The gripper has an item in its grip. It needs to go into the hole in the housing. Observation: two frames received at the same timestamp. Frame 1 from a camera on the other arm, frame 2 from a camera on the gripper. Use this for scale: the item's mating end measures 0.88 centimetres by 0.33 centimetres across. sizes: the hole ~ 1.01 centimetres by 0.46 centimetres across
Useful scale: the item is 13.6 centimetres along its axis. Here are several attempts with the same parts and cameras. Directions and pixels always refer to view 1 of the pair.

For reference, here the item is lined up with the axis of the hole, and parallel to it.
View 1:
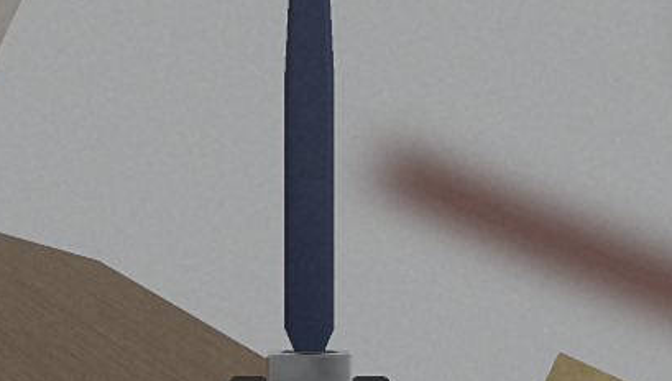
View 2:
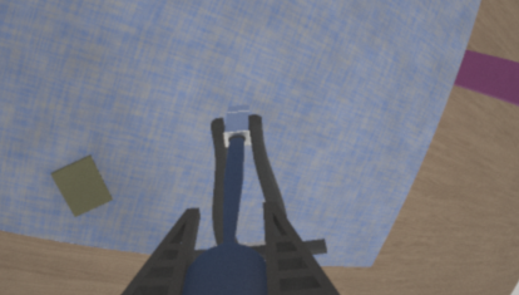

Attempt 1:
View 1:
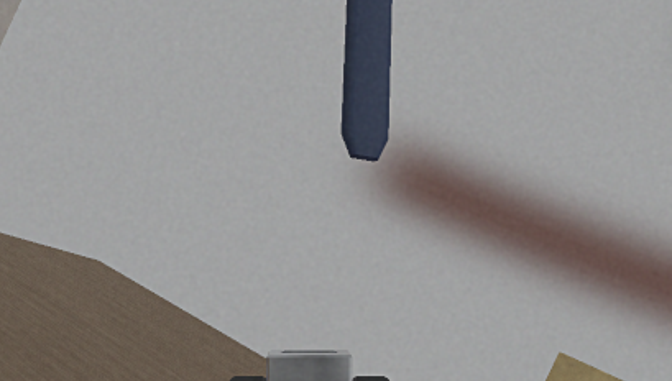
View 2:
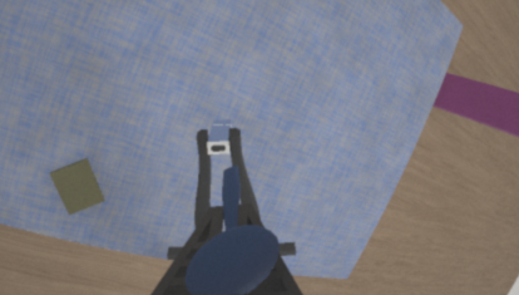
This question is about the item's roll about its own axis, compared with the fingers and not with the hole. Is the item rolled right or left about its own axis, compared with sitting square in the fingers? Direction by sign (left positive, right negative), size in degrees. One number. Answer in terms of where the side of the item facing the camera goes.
-15
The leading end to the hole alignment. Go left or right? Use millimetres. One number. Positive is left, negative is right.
10
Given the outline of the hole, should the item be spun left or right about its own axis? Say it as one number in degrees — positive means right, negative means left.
-18
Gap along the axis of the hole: 34 mm

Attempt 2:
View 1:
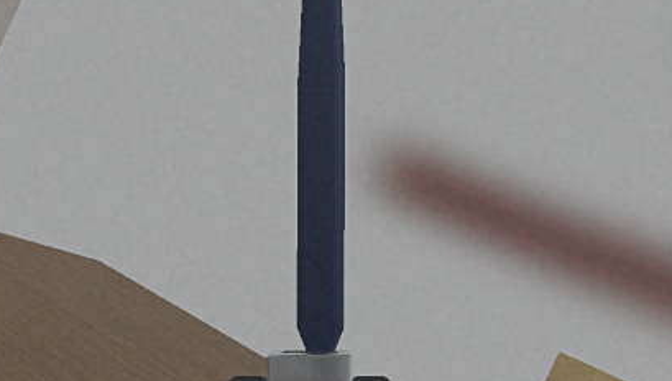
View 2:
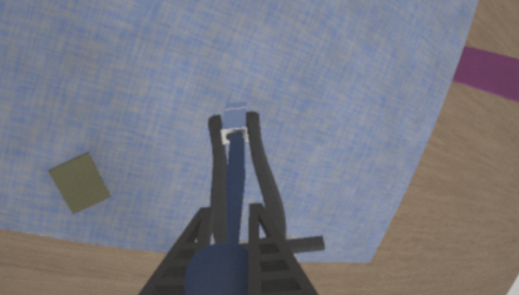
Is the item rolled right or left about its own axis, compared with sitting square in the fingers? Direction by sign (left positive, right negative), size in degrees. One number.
26
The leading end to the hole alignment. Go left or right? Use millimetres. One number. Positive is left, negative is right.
2
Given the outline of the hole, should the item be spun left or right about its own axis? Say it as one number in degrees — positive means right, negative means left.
26
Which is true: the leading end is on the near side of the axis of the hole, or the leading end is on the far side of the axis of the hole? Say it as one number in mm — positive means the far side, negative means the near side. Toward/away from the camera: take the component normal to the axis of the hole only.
0
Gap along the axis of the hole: 0 mm

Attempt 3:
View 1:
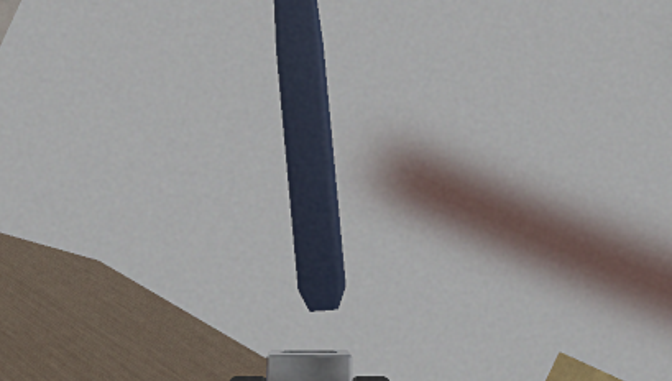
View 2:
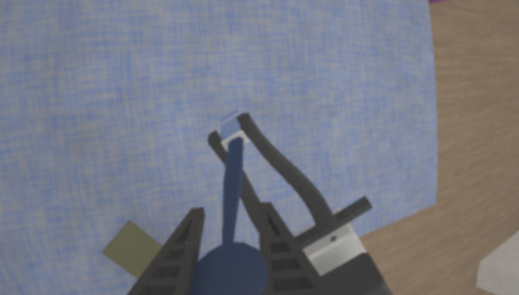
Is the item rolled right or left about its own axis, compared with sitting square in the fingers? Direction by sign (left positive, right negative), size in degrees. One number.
-13
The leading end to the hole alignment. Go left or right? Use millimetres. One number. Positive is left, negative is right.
3
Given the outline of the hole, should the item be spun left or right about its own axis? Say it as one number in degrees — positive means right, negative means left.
13
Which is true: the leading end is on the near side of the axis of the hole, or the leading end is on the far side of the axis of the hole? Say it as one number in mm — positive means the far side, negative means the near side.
4
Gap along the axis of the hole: 7 mm

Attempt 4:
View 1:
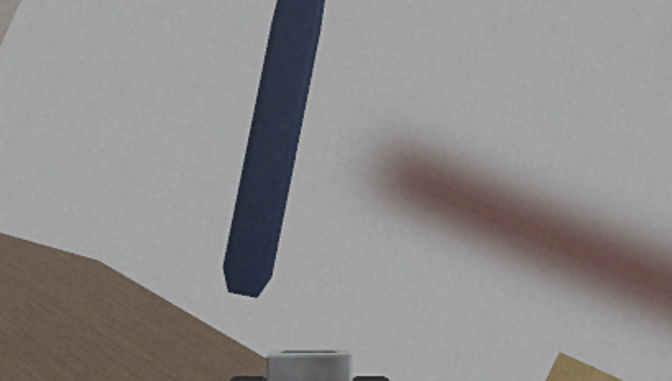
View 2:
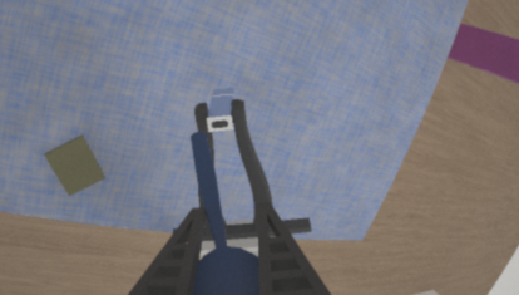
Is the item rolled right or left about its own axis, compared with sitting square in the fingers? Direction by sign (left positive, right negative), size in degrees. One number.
0
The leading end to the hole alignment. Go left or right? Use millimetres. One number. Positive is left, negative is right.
-12
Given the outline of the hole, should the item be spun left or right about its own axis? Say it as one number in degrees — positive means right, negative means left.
0
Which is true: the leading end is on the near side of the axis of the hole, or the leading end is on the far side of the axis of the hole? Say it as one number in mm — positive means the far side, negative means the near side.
1
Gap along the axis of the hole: 10 mm

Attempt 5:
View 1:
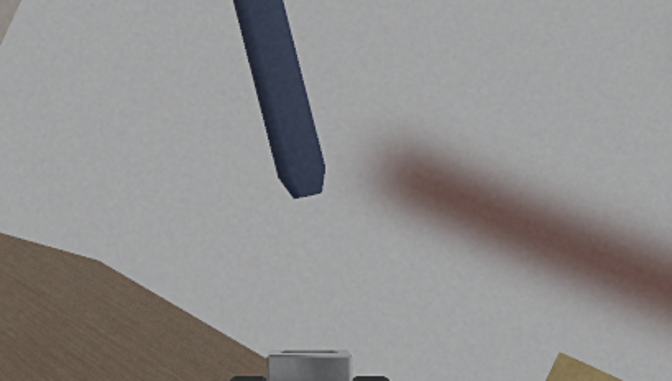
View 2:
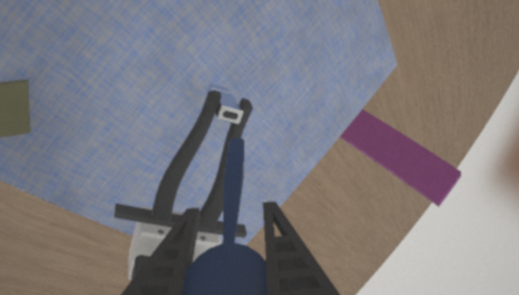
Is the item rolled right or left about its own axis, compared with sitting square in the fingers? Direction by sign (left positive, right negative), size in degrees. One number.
0
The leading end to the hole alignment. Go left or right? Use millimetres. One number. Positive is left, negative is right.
0
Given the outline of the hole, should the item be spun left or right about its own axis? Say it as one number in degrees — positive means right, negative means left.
-25
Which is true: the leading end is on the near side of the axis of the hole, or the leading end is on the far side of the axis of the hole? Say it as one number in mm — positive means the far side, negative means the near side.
-4
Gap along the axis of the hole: 27 mm
